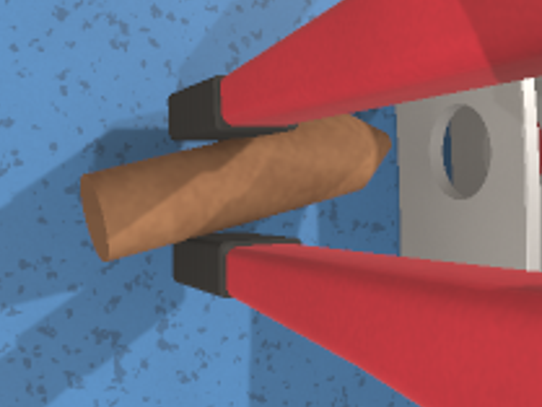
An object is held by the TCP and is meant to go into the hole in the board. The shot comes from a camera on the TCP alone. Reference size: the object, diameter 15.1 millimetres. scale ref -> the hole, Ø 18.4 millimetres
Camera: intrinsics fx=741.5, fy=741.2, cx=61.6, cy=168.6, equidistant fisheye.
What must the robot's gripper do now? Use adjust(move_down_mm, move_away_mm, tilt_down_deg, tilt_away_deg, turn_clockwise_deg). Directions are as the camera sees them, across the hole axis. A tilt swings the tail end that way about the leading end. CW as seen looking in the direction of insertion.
adjust(2.1, -9.5, -12, 0, 0)
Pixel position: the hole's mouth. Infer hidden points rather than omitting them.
(458, 151)
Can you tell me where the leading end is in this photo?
(385, 141)
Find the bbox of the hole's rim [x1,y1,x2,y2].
[429, 103, 490, 199]
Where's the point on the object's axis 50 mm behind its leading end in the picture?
(148, 204)
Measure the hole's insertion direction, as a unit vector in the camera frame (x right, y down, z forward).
[0.98, -0.02, 0.19]
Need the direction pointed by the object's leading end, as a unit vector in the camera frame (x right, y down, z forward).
[0.96, -0.23, 0.18]
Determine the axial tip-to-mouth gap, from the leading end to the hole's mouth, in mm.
11.1 mm
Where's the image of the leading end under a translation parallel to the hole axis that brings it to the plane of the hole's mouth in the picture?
(428, 141)
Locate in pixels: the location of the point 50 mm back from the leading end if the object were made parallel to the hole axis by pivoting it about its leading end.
(141, 144)
